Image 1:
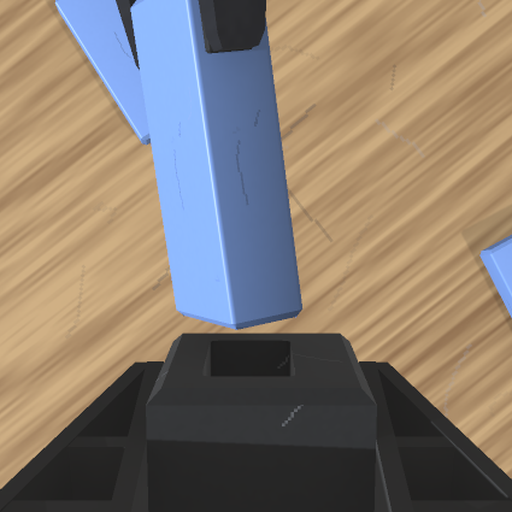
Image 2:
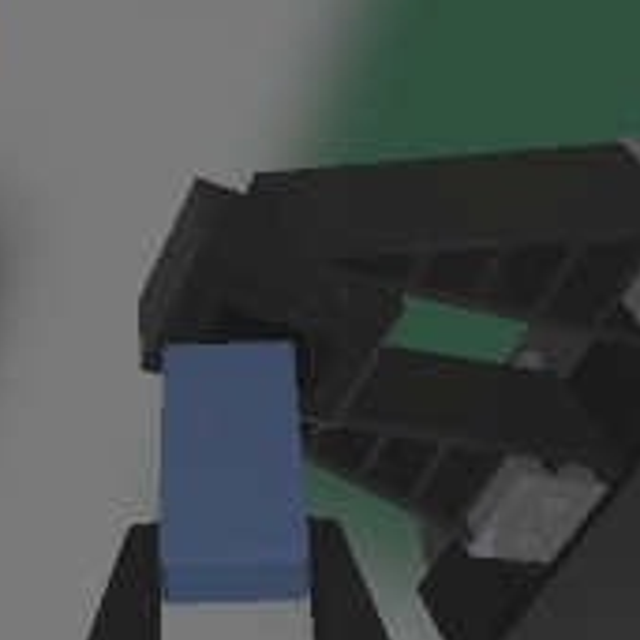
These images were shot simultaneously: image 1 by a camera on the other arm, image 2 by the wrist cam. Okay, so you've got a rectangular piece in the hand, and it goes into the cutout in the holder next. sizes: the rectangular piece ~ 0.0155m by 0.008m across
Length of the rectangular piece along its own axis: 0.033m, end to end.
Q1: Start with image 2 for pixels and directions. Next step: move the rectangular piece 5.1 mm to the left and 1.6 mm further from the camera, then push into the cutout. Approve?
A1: No. That move goes the wrong way. Swing the rectangular piece's tail end 4° to the right and 6° nearer to the camera, pivoting on its leading end. Twist it 26° clockwise, as seen from its tail end. Move the rectangular piece 5.1 mm to the right and 1.6 mm further from the camera. Then guide it straight in.
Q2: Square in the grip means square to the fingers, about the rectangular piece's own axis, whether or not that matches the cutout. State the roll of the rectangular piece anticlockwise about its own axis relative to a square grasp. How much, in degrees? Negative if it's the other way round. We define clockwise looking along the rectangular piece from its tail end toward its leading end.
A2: 0
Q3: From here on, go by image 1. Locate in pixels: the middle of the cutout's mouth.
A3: [249, 357]
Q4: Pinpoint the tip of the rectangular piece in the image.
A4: [237, 316]
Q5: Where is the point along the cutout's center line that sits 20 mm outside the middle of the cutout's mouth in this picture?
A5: [248, 155]
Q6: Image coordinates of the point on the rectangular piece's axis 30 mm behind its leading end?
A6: [196, 21]
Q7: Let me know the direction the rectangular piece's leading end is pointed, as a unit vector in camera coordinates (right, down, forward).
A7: [0.13, 0.97, 0.20]
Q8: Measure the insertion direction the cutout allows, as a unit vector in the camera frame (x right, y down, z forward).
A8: [0.00, 0.98, 0.21]
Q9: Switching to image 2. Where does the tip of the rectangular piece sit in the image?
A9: [228, 363]
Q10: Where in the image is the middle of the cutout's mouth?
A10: [268, 352]
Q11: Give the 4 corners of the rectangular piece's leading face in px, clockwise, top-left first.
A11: [168, 344], [287, 340], [287, 381], [171, 385]
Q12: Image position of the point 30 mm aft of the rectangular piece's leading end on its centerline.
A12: [234, 556]
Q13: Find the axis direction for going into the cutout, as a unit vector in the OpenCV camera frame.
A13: [-0.06, -0.59, 0.81]
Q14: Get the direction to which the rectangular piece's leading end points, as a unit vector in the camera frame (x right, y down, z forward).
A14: [0.00, -0.68, 0.73]
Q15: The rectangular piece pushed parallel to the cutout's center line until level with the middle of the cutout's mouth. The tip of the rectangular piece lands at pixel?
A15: [226, 348]
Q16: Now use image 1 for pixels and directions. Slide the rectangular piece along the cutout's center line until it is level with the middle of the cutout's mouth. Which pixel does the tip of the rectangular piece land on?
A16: [237, 346]
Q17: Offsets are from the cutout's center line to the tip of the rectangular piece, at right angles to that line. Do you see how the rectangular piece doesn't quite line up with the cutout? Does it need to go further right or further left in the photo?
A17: It needs to go further right.
